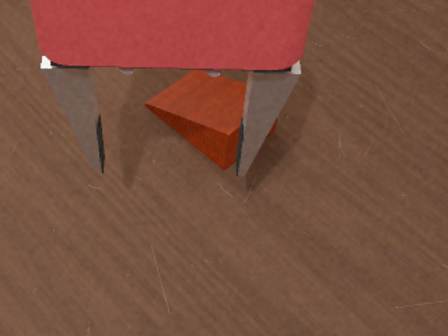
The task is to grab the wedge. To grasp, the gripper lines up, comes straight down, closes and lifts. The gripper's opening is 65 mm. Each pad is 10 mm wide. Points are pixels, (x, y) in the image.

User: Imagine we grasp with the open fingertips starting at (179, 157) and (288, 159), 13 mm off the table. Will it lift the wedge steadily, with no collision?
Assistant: No.
